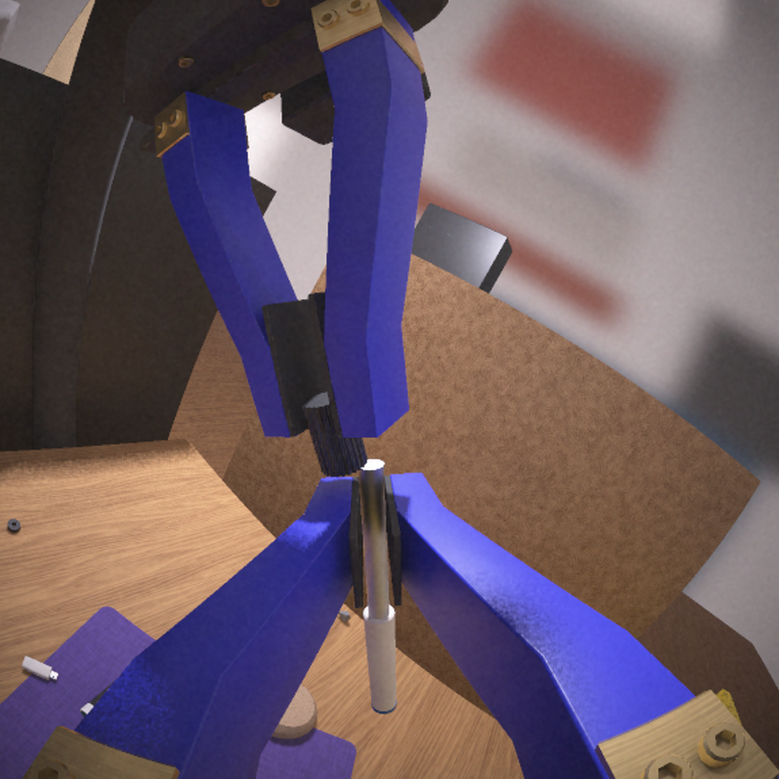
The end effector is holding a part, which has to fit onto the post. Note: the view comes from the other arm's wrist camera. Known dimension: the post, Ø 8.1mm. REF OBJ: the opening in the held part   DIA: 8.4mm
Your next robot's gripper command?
Tilt the part's back end 10° right and 2° away from the camera, pivoting on its leading end. Move the part 8 mm right and 4 mm away from the camera. Then guide it straight on.
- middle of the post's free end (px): [370, 464]
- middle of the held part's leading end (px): [344, 465]
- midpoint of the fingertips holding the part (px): [335, 423]
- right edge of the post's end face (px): [383, 463]
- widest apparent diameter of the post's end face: 26 px
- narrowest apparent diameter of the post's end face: 11 px
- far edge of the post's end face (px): [370, 459]
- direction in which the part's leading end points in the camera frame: [0.23, 0.94, 0.25]
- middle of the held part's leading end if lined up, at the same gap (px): [370, 457]
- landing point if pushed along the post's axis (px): [345, 471]
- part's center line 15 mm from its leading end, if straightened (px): [341, 417]
